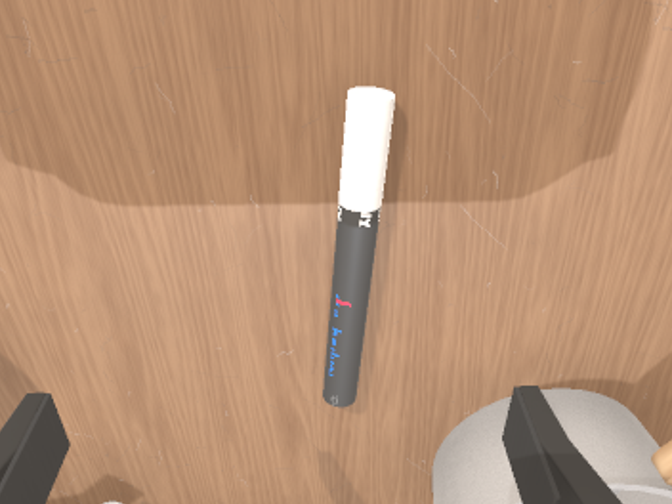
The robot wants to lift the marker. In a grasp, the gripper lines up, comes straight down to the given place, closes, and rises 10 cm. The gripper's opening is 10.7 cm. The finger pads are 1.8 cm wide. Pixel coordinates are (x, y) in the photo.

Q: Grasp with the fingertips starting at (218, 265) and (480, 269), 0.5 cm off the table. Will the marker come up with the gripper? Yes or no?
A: Yes
